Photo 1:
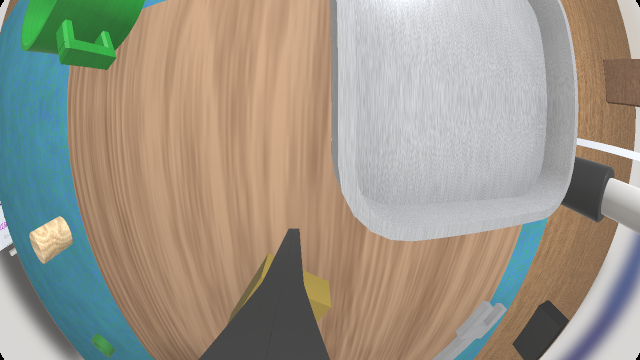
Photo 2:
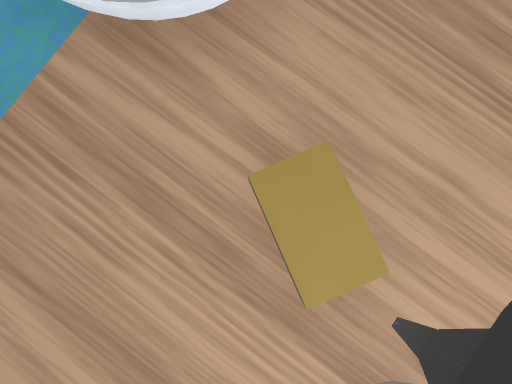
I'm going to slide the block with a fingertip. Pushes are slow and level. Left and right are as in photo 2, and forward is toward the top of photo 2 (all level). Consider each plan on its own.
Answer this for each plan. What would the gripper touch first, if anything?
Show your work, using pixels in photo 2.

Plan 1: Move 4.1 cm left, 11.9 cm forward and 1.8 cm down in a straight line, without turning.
Path of the gripper's tip: (398, 324) to (317, 126)
Height above the table: 1.4 cm to -0.4 cm
After 2.5 cm, a finger hits the block at (387, 273).
Answer: The block

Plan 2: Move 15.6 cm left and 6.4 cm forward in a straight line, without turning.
Path of the gripper's tip: (398, 324) to (127, 211)
Height above the table: 1.4 cm to 1.4 cm
After 3.6 cm, a finger hits the block at (341, 293).
Answer: The block
